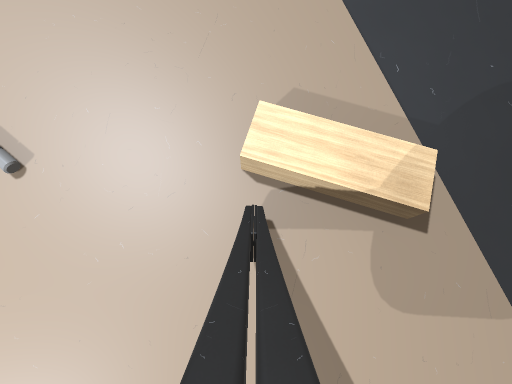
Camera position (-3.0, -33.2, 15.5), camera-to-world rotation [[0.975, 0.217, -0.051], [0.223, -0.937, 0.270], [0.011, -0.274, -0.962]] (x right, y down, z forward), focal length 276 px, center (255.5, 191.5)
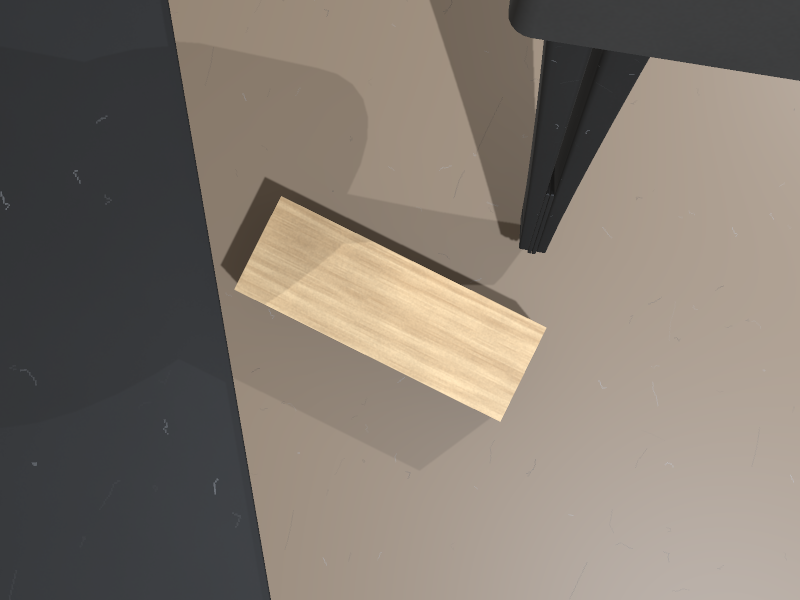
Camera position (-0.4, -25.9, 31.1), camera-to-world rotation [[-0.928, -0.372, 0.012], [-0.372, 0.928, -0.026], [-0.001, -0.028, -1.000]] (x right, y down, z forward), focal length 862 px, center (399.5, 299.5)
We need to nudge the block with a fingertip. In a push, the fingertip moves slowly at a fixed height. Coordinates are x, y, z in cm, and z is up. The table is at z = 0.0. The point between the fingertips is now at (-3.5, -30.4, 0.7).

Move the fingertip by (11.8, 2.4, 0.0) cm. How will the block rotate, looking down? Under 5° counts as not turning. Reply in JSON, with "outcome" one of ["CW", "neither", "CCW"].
{"outcome": "neither"}
